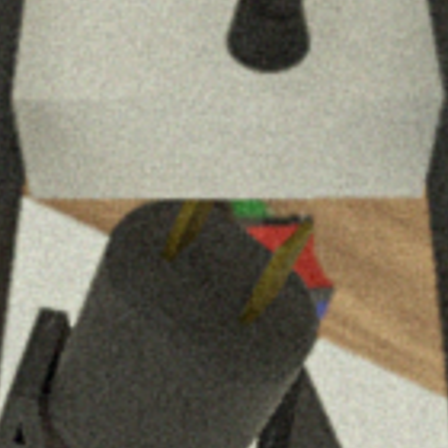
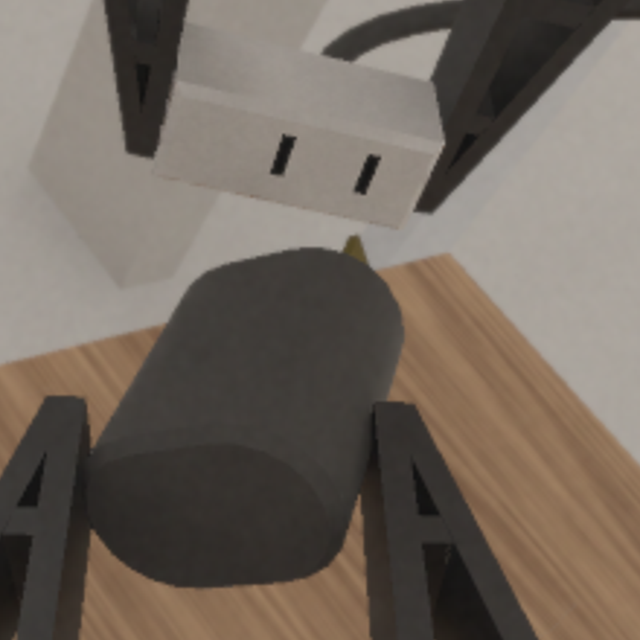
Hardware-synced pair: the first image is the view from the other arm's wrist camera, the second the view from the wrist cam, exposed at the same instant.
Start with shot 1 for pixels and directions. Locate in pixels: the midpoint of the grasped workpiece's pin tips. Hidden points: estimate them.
(255, 202)

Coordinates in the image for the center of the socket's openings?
(262, 150)

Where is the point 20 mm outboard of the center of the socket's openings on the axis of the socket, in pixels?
(257, 254)

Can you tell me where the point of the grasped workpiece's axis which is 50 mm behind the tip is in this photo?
(146, 415)

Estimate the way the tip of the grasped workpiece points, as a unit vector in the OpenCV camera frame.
[0.28, -0.70, -0.66]

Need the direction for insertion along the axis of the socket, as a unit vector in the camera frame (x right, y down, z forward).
[-0.01, -0.67, -0.75]

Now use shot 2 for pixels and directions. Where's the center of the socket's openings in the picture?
(325, 165)

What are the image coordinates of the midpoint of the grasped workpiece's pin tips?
(317, 263)

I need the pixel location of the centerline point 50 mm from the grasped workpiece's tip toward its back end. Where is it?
(213, 498)

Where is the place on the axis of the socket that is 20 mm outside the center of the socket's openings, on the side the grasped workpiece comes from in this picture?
(331, 255)

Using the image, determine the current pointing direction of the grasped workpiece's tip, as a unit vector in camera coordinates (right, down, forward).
[0.29, -0.64, 0.71]

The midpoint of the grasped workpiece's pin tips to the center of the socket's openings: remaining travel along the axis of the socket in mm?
16 mm

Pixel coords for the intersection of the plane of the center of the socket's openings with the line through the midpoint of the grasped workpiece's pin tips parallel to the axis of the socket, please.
(313, 192)

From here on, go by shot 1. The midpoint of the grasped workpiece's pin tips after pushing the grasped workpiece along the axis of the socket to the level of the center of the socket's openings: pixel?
(259, 115)

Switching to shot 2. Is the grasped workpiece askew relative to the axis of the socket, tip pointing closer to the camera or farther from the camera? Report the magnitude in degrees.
Farther, 10.9°

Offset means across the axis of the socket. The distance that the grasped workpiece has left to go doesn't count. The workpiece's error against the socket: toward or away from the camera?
Away

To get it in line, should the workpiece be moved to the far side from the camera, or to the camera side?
To the camera side, 4 mm.

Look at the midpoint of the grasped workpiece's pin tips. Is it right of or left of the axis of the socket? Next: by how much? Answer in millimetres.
Left, 2 mm

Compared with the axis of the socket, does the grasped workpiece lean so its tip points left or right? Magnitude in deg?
Right, 14.2°

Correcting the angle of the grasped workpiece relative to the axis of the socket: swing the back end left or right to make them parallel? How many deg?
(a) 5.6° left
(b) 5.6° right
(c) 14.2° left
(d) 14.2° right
d

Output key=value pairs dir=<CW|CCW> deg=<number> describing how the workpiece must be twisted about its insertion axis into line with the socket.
dir=CW deg=37.9

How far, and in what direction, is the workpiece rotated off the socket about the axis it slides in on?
37.9 degrees counterclockwise

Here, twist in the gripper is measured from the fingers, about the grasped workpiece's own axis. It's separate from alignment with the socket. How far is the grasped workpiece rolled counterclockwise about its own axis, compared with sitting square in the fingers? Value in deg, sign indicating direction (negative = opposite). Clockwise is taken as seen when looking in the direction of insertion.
22.9
